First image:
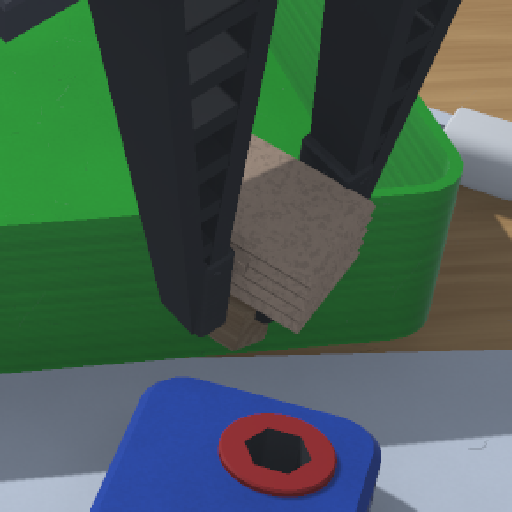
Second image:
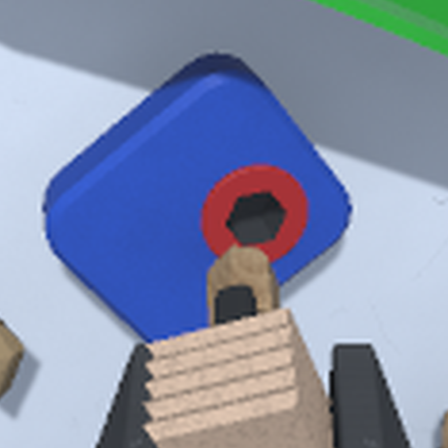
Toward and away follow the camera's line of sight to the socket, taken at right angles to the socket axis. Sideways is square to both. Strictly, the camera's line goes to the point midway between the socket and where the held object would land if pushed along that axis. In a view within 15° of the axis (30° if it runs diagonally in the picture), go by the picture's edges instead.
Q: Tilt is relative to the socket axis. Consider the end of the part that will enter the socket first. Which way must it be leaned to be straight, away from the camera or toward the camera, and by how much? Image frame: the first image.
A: Toward the camera, 18°

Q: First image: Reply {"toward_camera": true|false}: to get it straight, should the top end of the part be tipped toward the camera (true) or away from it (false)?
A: {"toward_camera": false}

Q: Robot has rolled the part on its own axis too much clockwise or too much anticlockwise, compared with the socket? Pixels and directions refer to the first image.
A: clockwise

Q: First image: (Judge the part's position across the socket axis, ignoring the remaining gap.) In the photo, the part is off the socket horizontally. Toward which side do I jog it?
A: The right side

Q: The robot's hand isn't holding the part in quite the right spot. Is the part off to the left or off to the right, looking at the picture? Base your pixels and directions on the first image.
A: It's off to the left.

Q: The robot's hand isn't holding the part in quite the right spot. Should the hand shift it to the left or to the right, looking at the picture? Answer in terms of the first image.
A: It should shift it to the right.

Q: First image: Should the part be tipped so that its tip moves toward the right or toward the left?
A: Its tip should move toward the right.

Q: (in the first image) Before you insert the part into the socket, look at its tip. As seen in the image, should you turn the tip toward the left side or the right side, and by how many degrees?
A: The right side, 3 degrees
